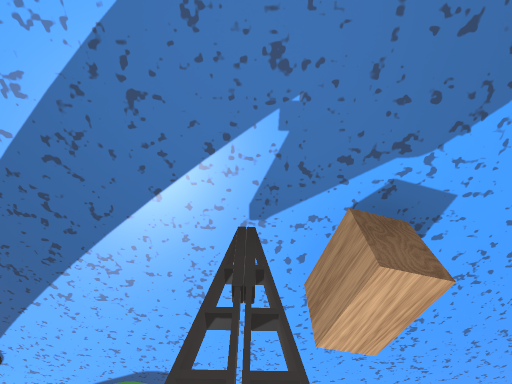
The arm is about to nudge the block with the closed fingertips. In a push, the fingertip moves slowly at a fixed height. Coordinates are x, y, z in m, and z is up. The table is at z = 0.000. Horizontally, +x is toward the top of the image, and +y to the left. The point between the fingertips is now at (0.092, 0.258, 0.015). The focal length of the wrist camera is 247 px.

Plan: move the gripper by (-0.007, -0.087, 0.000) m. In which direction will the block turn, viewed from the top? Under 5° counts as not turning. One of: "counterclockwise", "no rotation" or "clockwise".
clockwise

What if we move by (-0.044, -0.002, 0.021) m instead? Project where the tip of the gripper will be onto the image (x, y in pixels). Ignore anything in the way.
(250, 309)

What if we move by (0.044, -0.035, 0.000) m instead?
(311, 170)

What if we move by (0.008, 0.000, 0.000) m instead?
(246, 225)

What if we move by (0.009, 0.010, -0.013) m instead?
(231, 210)

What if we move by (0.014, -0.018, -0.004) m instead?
(275, 212)
